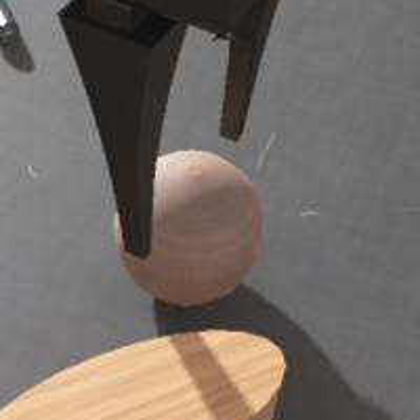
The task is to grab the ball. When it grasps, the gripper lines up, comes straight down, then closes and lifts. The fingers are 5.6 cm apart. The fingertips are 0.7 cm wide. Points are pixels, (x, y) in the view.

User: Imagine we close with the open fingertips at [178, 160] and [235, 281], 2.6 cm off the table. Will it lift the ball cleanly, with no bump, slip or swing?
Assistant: Yes.
